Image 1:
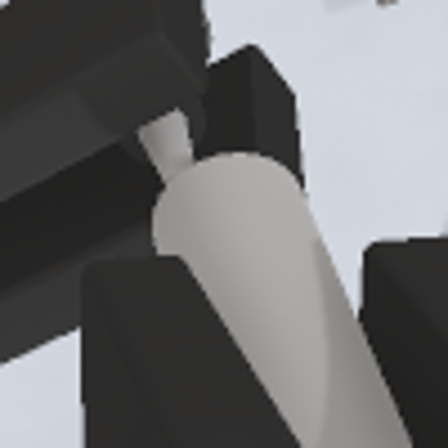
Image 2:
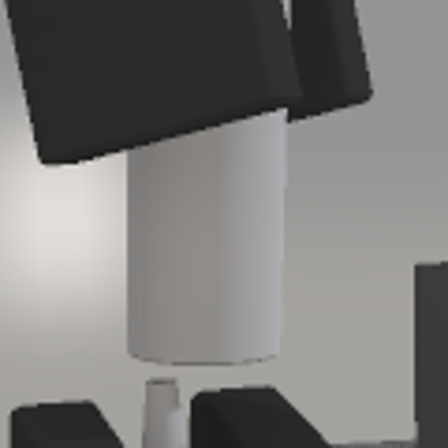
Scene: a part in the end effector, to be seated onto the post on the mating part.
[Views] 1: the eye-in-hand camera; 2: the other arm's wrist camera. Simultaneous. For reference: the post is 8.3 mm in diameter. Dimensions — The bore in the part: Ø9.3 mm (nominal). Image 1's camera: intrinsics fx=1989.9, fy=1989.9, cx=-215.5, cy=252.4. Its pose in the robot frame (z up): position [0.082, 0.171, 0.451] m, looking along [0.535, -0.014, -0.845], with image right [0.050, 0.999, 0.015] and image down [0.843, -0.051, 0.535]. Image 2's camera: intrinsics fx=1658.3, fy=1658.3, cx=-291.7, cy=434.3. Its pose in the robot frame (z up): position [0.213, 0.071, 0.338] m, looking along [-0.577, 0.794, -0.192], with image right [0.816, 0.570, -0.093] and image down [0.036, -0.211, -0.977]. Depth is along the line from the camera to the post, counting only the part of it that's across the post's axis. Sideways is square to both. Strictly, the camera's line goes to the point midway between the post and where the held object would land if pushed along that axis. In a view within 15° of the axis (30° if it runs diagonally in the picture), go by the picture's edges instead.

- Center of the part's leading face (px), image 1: (227,215)
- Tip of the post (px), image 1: (182,182)
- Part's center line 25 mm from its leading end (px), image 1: (300,413)
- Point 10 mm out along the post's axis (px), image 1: (207,249)
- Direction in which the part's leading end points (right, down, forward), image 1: [-0.03, -0.58, 0.82]
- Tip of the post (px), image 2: (161,381)
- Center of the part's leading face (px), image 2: (202,353)
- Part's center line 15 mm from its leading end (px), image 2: (204,170)
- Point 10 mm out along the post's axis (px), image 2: (158,259)
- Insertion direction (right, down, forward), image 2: [0.08, 0.98, 0.19]
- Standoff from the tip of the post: 1.8 mm
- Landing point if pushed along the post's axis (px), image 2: (202,374)
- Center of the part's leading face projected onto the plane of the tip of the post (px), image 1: (222,203)
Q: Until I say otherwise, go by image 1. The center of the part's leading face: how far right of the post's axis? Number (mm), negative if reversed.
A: +2.4
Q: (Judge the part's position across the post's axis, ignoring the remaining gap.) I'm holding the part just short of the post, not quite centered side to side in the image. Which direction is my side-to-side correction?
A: Leftward.
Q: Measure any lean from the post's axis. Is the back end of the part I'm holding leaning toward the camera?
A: No.
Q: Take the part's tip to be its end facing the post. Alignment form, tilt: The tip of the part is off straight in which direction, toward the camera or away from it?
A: The tip is off straight by 2.0° toward the camera.
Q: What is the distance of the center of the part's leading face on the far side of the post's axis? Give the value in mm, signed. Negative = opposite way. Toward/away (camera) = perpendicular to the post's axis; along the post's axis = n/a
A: +3.3
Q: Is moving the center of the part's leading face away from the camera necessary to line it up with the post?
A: No
